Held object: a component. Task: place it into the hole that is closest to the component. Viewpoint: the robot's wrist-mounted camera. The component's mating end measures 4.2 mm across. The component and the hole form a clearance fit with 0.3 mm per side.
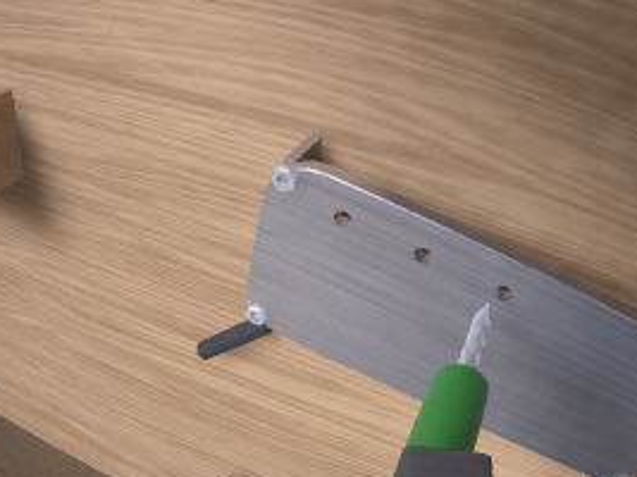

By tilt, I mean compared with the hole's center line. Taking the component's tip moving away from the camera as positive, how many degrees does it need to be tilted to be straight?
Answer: -9.7°
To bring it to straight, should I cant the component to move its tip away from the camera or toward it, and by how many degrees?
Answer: Tip toward the camera, 9.7°
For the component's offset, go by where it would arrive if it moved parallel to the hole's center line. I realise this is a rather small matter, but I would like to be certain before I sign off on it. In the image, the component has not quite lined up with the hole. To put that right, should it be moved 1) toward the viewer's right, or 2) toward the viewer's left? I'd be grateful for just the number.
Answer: 1
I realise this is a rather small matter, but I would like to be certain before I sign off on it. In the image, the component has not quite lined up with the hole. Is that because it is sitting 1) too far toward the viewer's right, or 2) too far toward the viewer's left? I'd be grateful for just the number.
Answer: 2
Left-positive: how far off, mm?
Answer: 2.7 mm
